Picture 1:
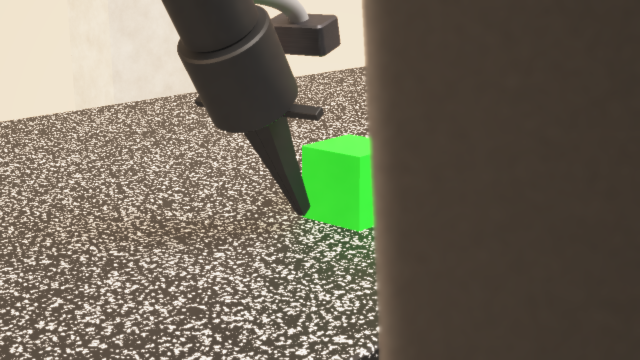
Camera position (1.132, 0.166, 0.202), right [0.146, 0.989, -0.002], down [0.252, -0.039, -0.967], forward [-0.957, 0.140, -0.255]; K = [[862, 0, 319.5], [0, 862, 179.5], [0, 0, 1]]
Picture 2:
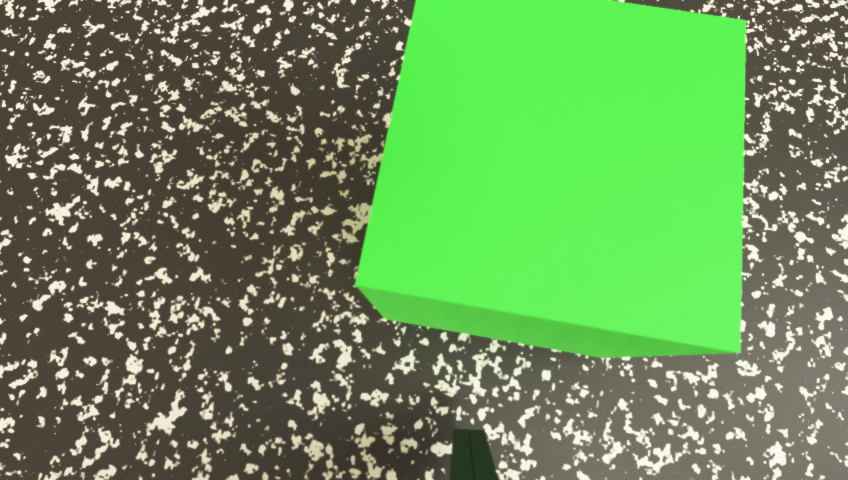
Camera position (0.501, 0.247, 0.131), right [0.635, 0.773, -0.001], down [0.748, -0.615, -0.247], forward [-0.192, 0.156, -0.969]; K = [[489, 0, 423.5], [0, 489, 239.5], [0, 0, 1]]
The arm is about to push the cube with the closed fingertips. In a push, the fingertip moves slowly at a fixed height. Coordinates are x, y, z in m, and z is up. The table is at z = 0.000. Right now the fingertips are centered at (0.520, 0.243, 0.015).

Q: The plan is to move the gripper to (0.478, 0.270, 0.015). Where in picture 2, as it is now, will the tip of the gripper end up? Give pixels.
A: (437, 229)

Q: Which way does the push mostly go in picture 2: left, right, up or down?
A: up

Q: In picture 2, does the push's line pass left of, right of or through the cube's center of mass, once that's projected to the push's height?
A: Left of it

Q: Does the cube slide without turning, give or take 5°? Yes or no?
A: No

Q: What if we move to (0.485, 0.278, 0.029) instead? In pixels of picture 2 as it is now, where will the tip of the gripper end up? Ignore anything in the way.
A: (489, 214)

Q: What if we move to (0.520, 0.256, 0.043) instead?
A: (538, 417)
